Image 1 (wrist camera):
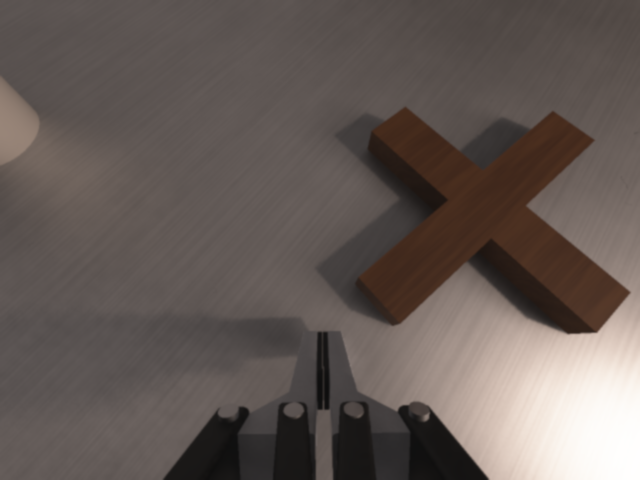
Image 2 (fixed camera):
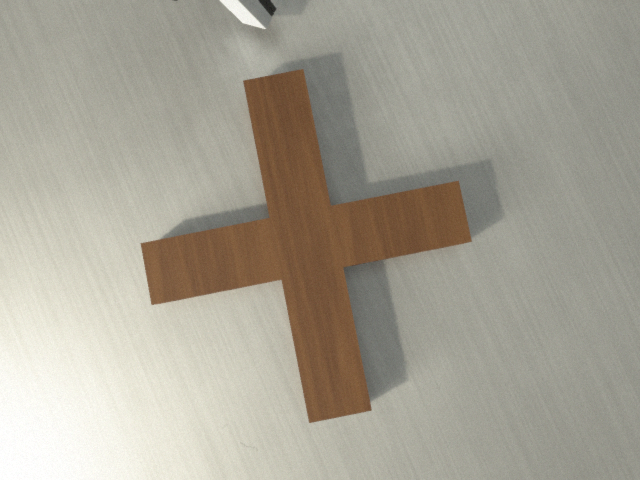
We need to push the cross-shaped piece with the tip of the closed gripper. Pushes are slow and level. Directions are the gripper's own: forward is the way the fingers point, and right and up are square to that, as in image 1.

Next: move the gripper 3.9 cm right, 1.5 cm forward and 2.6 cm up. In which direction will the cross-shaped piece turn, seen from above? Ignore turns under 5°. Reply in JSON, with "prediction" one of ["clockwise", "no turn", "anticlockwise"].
{"prediction": "no turn"}

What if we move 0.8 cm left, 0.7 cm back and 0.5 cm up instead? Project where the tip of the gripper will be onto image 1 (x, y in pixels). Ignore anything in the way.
(300, 344)
